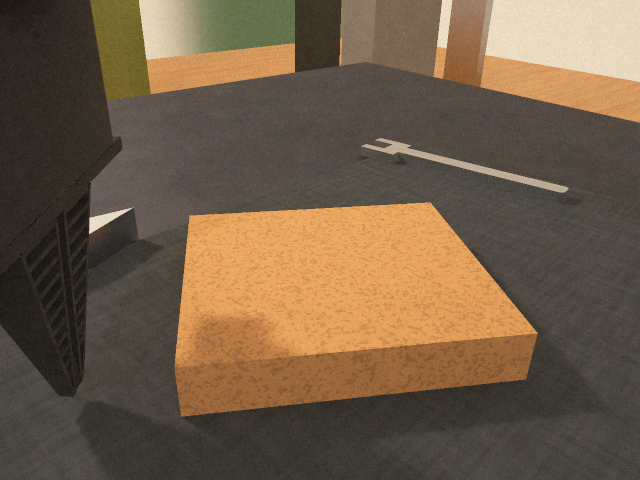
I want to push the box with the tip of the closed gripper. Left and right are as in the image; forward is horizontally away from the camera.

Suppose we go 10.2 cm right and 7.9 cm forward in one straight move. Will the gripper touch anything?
Yes
